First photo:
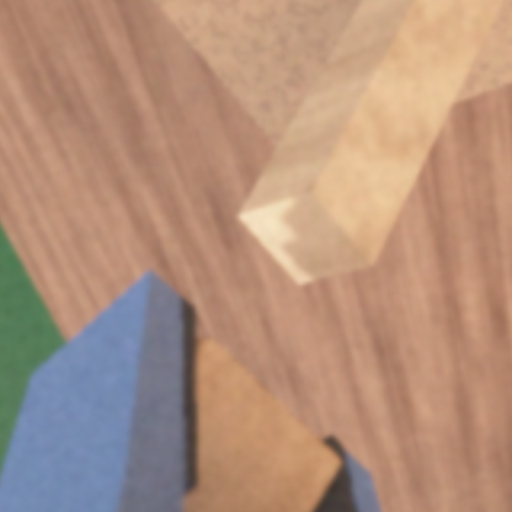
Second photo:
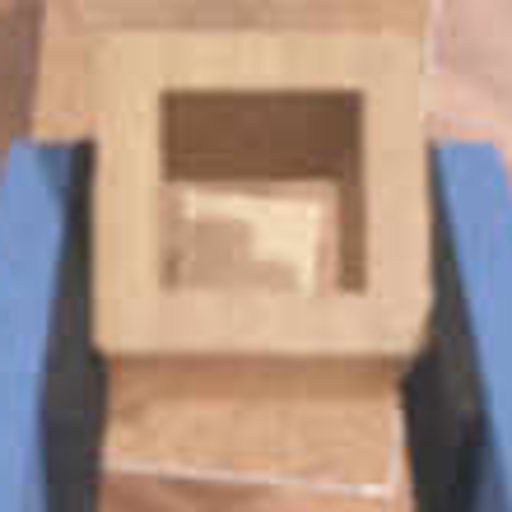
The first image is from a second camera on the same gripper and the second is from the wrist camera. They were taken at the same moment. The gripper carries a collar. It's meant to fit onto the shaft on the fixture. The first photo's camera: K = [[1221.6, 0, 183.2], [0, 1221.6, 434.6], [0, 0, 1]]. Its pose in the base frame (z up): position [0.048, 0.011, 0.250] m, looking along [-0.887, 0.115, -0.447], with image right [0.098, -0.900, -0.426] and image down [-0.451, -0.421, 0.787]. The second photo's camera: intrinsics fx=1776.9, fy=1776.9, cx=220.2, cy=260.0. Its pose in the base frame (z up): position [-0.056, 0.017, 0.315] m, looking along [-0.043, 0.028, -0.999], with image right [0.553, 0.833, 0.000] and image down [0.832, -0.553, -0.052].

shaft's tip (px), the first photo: (304, 240)
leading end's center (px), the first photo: (225, 404)
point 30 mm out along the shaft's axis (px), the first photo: (189, 456)
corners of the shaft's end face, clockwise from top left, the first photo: (238, 215), (311, 191), (372, 265), (298, 284)
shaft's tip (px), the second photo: (247, 264)
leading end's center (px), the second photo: (250, 266)
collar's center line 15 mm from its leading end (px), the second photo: (257, 215)
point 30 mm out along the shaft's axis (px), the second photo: (254, 242)
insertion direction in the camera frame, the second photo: [0.00, 0.05, 1.00]
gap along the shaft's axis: 23.4 mm
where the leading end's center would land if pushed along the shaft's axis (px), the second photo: (245, 280)
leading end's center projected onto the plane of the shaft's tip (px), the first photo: (313, 238)
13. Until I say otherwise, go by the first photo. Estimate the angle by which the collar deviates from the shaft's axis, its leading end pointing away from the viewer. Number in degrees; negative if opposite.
-8
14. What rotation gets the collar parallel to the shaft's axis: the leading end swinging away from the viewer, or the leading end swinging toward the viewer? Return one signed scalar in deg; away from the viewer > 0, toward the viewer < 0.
8
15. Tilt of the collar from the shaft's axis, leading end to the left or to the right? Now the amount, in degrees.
5° right
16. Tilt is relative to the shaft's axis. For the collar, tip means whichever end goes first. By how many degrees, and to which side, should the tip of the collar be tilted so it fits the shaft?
5° to the left
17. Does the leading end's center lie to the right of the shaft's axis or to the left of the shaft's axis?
right
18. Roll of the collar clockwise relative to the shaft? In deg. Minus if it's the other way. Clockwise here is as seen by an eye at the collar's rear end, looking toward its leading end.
-5
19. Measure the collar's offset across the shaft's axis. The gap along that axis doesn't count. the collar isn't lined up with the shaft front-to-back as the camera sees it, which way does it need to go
back, away from the camera
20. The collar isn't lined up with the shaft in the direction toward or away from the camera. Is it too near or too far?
Too near
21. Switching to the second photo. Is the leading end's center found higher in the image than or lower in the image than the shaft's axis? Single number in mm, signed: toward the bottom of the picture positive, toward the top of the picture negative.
1.3
